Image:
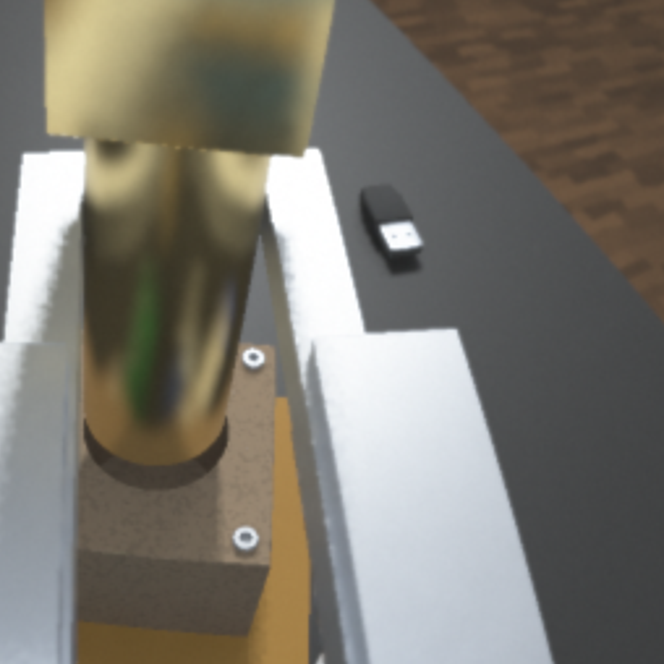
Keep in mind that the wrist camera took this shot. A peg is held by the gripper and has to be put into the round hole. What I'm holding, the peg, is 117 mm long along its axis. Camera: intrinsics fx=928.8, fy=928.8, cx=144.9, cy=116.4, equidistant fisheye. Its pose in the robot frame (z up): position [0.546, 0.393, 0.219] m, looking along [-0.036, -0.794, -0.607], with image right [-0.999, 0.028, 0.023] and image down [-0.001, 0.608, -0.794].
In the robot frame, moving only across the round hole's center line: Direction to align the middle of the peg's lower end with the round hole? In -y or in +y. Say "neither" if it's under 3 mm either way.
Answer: neither

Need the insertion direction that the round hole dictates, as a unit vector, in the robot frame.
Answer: [0.00, 0.00, -1.00]

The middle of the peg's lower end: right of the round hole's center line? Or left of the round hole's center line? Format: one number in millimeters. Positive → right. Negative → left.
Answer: -0.5

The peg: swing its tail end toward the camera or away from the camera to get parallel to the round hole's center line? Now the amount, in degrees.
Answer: toward, 0.6°

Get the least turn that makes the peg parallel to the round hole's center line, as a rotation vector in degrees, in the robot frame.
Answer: [0, 1, 0]

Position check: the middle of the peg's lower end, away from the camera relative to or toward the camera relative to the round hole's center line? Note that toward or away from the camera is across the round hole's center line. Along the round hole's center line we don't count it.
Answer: toward

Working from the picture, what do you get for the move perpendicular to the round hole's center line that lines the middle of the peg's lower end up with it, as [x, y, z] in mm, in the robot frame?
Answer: [-0.7, -1.3, 0.0]

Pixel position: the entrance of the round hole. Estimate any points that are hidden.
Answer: (156, 428)

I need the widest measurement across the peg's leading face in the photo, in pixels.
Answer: 142 px

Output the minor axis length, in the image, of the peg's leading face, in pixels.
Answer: 113 px

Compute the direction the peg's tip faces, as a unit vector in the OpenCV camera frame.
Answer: [-0.05, 0.80, 0.60]

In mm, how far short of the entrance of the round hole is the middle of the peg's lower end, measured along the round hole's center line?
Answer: 10.5 mm

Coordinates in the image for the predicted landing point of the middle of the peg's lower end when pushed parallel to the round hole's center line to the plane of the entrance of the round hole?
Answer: (153, 432)
